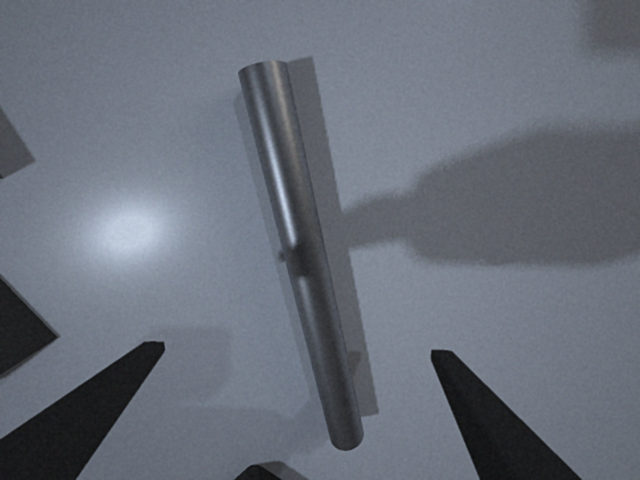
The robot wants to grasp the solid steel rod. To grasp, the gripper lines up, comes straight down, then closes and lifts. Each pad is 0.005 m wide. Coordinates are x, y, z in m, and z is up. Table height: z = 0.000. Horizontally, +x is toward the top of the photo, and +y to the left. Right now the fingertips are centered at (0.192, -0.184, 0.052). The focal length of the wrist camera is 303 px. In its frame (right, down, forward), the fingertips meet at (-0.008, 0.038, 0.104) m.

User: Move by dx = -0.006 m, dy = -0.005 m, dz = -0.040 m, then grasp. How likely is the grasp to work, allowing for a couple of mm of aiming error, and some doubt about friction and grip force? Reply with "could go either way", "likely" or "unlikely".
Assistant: could go either way

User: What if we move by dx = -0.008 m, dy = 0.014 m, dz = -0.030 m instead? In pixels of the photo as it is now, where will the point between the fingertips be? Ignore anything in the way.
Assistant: (273, 321)

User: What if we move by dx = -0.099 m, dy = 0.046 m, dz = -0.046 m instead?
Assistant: (231, 441)

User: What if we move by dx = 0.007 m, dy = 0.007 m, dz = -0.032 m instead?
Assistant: (287, 289)

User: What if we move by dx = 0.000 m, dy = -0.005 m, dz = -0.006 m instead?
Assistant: (311, 339)

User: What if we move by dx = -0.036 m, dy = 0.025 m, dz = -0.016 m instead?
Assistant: (245, 395)

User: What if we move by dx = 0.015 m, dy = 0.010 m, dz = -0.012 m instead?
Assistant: (270, 293)
